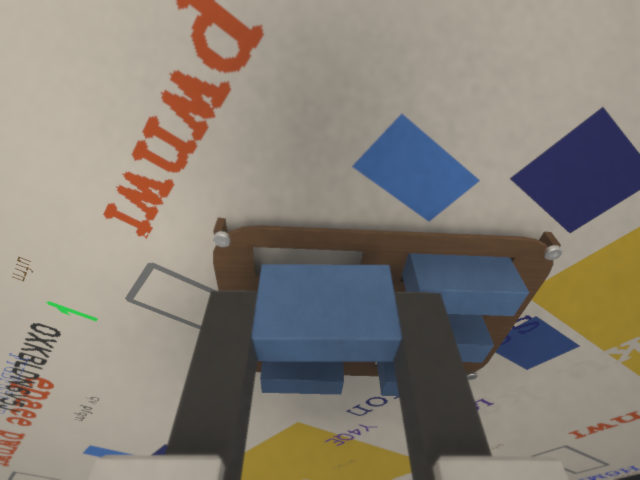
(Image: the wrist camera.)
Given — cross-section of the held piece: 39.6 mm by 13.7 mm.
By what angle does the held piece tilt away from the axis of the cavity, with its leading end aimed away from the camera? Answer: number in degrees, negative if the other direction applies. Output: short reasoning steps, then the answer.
If it were straight, the held piece would be seen about 47° from end-on
It's seen about 52° from end-on
Its tail end leans 52 - 47 = 5° further from the camera, so its leading end points nearer to the camera
Answer: -5
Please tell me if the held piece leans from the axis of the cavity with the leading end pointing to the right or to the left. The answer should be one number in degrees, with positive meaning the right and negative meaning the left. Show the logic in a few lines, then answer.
Leading end at [325, 277]
20 mm back along its center line: [325, 332]
If it were straight, that would be at [325, 329]
The difference has a component of 0.2 px to the right
At about 3.5 px/mm, that's 0.2 / 3.5 = 0.1 mm
Its tail end leans asin(0.1 / 20) = 0° that way
Answer: 0
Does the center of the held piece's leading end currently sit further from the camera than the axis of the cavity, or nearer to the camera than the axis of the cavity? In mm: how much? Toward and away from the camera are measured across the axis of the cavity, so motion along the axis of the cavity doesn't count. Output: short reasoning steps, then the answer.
Leading end at [325, 277], cavity at [307, 265]
Gap along the axis ≈ 19.9 mm
Pushed straight in, it lands at [324, 237]
Its miss has a component of 28.5 px nearer to the camera
Scale that way ≈ 1.91 px/mm
Offset = 28.5 / 1.91 = 14.9 mm
Answer: Nearer, 14.9 mm
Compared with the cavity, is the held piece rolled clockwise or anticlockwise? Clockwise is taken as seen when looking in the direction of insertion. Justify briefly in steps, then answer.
Across its leading end, its midline runs from [264, 277] to [385, 277]
Matched to the cavity, that would run from [263, 275] to [385, 279]
So it's rolled about 2° anticlockwise
Answer: Anticlockwise
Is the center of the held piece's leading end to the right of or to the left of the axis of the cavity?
Right
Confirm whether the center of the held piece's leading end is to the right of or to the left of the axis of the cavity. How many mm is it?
Right, 6.4 mm
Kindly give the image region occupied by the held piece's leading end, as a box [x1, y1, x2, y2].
[261, 263, 389, 290]
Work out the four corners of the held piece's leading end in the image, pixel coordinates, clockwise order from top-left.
[261, 263], [389, 264], [382, 290], [266, 289]
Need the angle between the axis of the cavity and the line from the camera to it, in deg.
46°
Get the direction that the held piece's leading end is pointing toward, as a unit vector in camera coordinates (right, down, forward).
[0.00, -0.73, 0.69]
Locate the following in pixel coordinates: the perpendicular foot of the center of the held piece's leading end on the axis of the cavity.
[306, 306]
